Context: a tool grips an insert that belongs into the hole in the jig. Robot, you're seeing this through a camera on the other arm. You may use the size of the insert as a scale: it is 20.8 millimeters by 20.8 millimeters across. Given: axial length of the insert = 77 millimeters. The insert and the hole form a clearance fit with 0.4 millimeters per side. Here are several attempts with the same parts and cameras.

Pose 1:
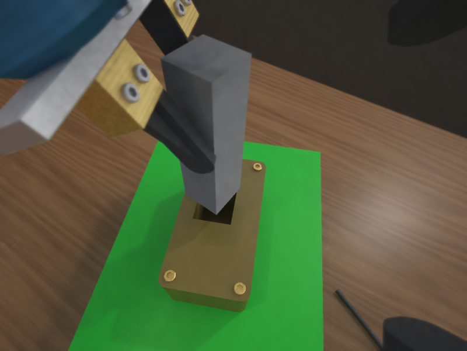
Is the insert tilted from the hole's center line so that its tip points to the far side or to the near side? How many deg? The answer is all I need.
Near side, 3°
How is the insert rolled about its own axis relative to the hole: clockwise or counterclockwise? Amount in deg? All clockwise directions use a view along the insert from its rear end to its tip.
Clockwise, 27°
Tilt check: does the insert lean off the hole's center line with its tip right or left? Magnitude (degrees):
Left, 1°

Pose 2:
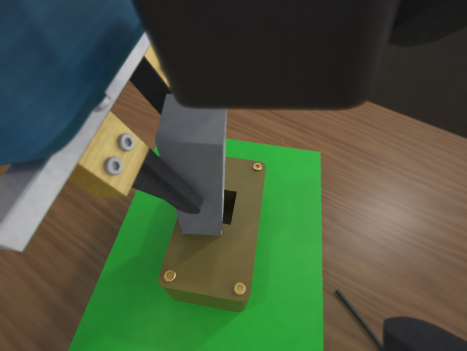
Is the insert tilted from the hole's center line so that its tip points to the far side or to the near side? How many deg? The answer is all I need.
Far side, 2°
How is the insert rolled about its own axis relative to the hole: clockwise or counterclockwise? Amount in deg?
Counterclockwise, 7°
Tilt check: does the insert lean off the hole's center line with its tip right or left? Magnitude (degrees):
Left, 1°

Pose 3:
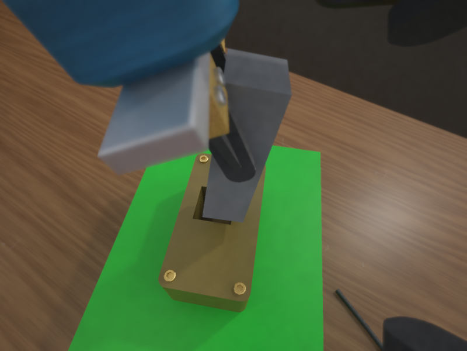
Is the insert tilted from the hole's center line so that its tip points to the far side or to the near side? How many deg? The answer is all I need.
Near side, 4°
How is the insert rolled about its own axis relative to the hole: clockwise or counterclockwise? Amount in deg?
Counterclockwise, 6°
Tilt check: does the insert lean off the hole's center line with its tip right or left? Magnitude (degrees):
Left, 8°

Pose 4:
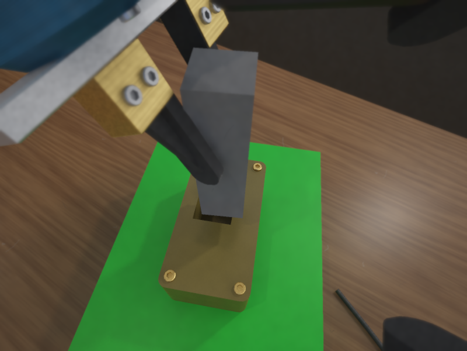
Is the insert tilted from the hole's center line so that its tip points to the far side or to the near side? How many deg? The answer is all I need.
0°
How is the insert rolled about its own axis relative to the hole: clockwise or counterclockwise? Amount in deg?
Counterclockwise, 4°
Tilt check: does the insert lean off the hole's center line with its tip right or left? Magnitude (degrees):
0°

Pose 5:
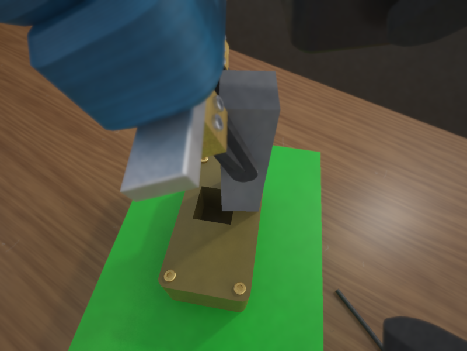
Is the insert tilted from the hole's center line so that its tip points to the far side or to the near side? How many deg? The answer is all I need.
Far side, 1°
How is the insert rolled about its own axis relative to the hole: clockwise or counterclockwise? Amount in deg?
Counterclockwise, 9°
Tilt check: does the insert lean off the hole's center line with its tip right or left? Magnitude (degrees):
0°

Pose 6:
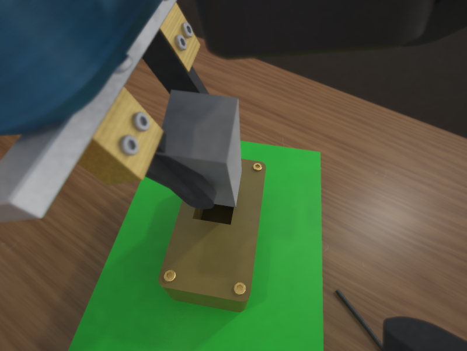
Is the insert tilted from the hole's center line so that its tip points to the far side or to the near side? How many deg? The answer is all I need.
Far side, 18°
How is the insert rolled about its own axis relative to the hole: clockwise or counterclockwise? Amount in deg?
0°
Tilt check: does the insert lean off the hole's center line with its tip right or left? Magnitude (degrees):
Right, 5°

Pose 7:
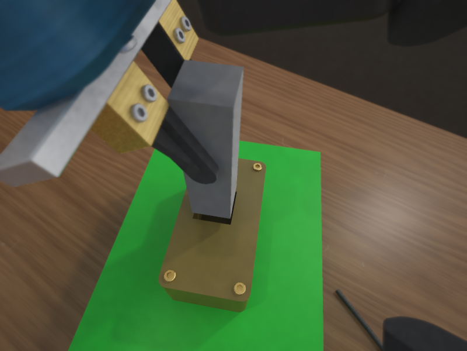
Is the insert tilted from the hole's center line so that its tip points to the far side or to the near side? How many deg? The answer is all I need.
0°
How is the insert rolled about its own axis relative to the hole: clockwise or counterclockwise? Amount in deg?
0°
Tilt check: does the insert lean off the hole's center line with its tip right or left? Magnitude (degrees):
0°

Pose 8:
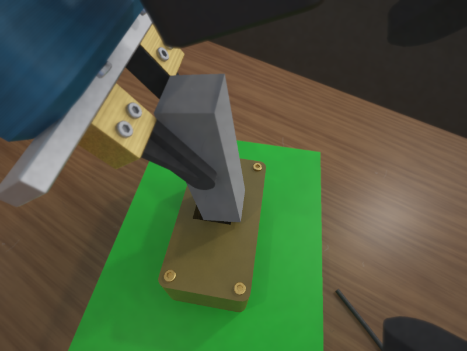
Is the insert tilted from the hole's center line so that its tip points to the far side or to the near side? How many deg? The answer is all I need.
Near side, 2°
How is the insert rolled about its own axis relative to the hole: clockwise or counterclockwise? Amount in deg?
Counterclockwise, 2°
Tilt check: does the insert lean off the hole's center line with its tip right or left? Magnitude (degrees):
Right, 9°
